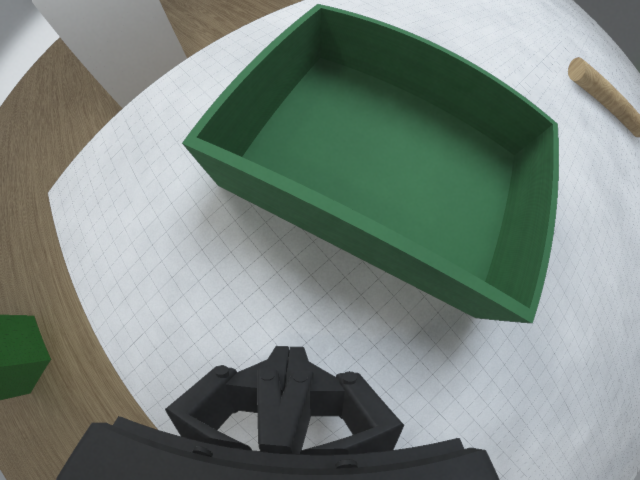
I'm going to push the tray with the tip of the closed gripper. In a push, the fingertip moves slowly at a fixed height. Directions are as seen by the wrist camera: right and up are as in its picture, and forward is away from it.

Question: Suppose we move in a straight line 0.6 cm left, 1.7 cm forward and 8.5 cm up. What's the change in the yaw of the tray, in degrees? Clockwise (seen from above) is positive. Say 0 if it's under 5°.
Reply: 23

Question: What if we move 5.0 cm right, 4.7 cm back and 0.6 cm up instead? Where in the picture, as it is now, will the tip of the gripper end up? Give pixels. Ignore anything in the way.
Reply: (481, 406)
